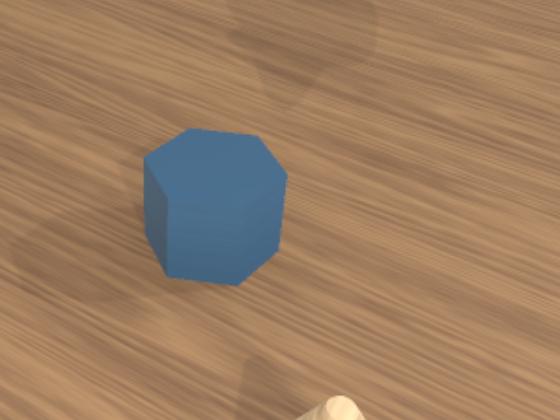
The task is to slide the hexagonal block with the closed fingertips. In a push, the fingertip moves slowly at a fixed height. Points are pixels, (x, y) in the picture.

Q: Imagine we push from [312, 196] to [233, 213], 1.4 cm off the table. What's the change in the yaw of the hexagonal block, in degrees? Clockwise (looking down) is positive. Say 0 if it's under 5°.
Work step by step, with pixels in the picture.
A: In the picture, it goes mostly left.
The center of mass is at [213, 205]. Projected to the push's height, it's at [212, 217].
The push's line passes through the center of mass.
Pushing left, through the center of mass, slides it with almost no turn.
Answer: 0
